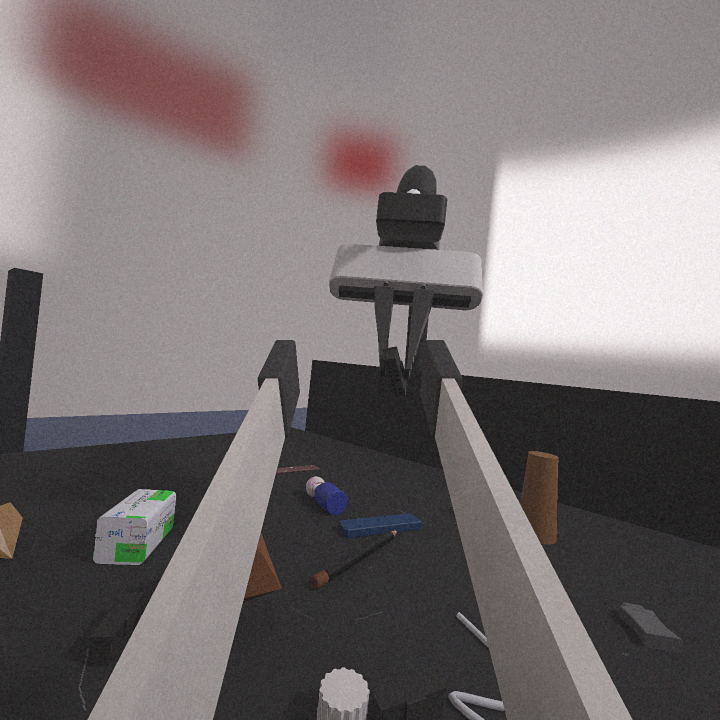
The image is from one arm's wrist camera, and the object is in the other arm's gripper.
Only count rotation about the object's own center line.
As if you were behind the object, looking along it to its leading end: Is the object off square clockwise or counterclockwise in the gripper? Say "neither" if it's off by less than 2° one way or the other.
Clockwise

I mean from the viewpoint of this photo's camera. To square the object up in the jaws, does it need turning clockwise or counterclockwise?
Clockwise

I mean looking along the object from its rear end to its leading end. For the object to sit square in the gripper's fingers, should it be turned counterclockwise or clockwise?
Counterclockwise

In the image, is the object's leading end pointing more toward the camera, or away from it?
Toward

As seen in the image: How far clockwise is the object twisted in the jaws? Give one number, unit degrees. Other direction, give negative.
-18
